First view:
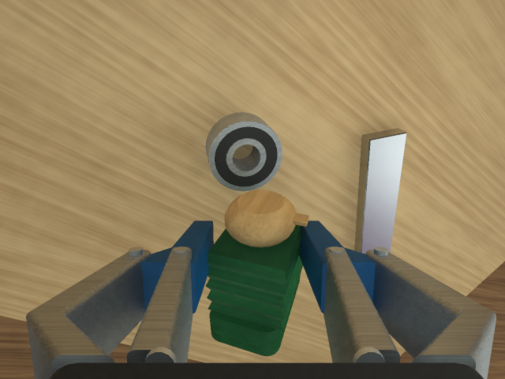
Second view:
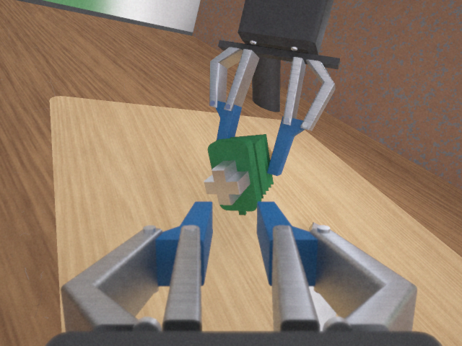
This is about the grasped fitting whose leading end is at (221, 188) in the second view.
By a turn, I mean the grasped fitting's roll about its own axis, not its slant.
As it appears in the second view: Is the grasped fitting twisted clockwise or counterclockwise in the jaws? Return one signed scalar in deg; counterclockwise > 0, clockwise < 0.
19
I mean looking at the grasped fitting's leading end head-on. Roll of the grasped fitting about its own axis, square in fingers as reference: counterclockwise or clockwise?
Counterclockwise
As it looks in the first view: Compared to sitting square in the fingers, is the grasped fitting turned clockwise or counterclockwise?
Clockwise
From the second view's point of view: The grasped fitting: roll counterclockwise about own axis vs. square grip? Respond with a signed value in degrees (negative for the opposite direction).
19
